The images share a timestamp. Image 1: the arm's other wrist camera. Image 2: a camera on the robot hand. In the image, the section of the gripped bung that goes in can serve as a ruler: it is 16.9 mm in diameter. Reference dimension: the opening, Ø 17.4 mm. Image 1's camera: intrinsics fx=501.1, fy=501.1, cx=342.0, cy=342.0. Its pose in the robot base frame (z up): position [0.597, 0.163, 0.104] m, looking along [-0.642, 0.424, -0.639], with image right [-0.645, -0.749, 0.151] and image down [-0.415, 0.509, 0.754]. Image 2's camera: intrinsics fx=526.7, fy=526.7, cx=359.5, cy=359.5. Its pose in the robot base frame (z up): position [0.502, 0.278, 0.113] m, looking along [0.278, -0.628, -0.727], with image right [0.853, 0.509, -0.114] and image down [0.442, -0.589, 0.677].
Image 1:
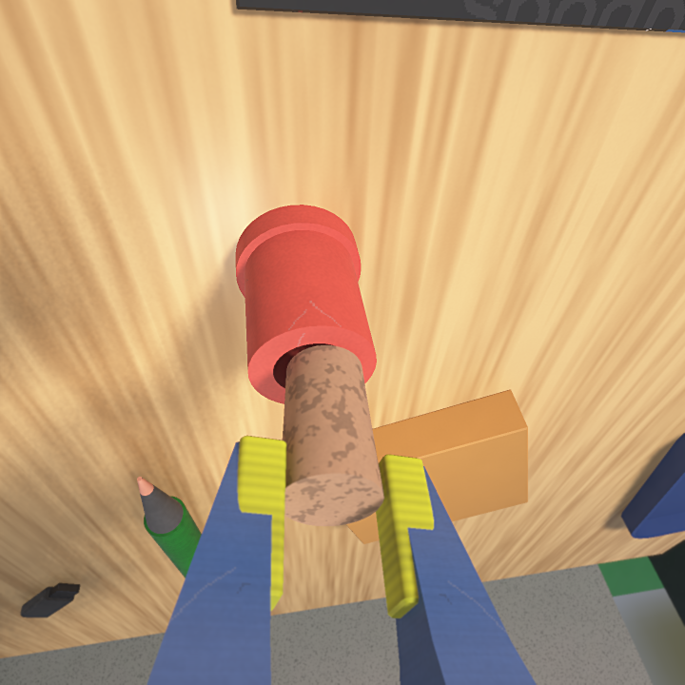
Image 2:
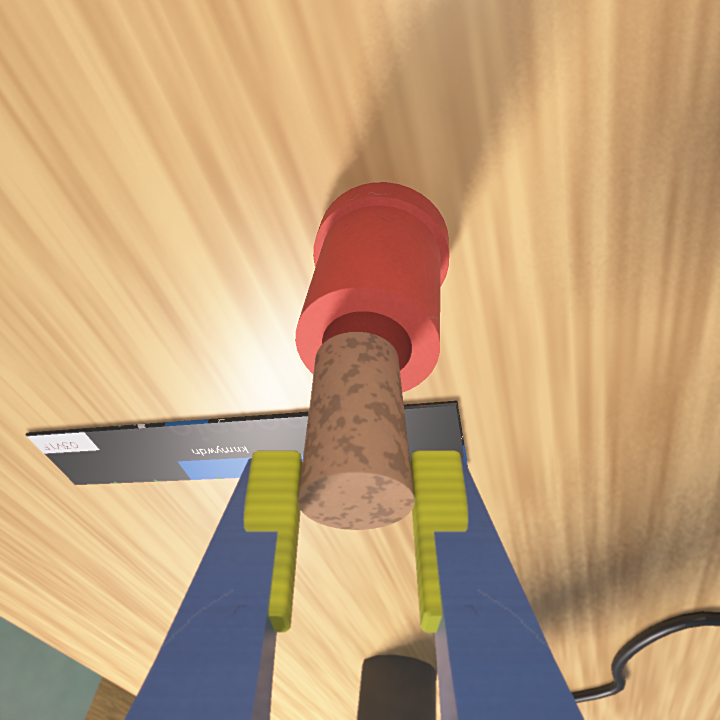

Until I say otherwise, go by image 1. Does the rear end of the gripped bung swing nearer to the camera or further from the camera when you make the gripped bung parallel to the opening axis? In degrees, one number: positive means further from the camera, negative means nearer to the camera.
6
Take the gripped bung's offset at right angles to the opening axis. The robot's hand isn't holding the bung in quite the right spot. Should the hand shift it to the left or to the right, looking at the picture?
It should shift it to the left.
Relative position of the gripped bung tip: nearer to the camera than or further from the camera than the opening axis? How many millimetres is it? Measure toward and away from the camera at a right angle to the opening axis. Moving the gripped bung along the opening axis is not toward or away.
nearer, 1.3 mm
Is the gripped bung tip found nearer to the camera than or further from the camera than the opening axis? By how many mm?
nearer, 1.3 mm
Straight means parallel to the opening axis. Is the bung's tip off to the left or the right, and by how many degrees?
The right, 5°
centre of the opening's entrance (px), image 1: [313, 369]
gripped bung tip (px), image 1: [324, 372]
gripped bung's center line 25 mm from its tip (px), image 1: [329, 477]
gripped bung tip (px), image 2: [356, 362]
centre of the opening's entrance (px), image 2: [366, 347]
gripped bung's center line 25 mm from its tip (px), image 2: [356, 476]
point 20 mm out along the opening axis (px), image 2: [354, 427]
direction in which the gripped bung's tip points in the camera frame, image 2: [0.00, -0.73, 0.69]
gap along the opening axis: 2.1 mm
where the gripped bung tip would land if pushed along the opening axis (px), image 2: [358, 354]
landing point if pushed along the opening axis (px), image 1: [323, 364]
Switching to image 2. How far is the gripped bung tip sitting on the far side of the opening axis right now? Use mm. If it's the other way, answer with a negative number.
2.2
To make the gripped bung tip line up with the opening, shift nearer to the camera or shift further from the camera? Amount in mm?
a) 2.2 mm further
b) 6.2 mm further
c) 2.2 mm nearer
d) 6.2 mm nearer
c
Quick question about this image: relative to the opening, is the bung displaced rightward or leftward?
It's displaced leftward.
